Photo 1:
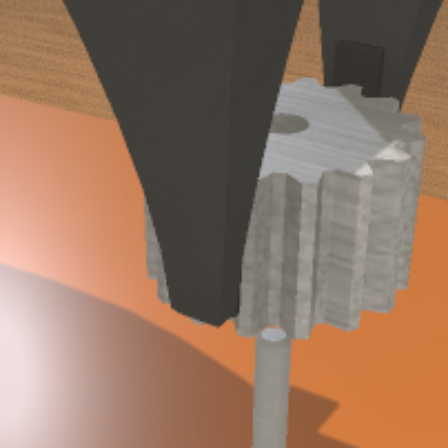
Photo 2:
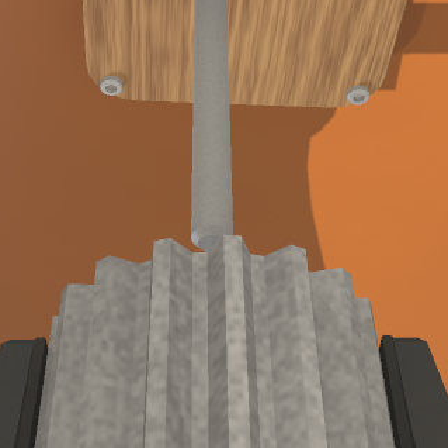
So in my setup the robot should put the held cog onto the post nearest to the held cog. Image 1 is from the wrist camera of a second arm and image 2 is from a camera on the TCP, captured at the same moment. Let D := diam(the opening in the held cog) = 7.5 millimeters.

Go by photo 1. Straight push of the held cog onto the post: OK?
Yes. It's lined up and straight, so push it straight on.
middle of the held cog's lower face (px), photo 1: [276, 267]
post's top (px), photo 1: [273, 334]
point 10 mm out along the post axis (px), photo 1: [275, 278]
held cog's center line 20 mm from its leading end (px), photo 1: [281, 142]
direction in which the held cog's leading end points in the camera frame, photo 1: [0.01, 0.85, 0.53]
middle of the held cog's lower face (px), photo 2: [212, 327]
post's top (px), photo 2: [212, 243]
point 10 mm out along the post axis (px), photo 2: [212, 313]
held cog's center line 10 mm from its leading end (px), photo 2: [213, 410]
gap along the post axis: 11.9 mm
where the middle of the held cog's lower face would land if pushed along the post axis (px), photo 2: [212, 243]
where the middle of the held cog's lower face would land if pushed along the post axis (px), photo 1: [274, 334]
